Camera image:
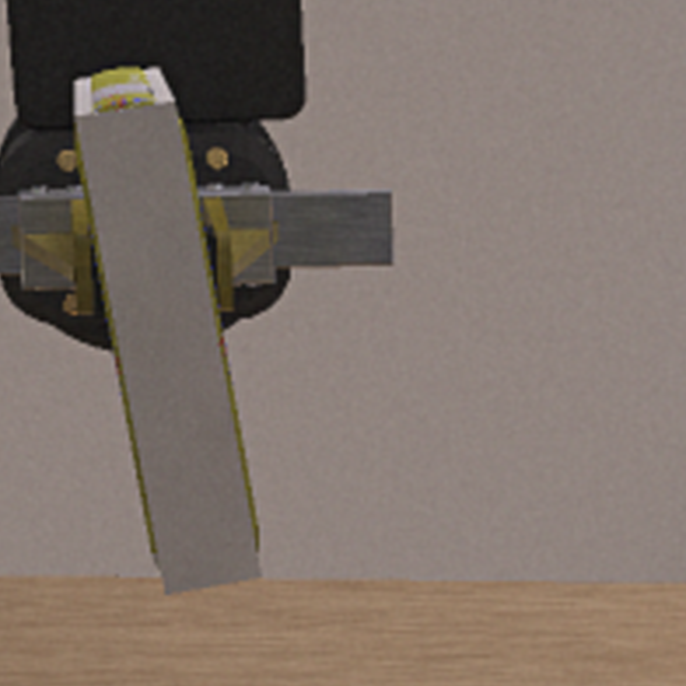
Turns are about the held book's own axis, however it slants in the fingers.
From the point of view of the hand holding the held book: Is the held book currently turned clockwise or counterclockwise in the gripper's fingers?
clockwise

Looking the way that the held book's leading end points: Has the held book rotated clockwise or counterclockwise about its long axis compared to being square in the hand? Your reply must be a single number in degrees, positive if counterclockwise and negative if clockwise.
-8.2

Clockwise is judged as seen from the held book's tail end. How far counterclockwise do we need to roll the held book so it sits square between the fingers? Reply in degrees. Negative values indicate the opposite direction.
8.2
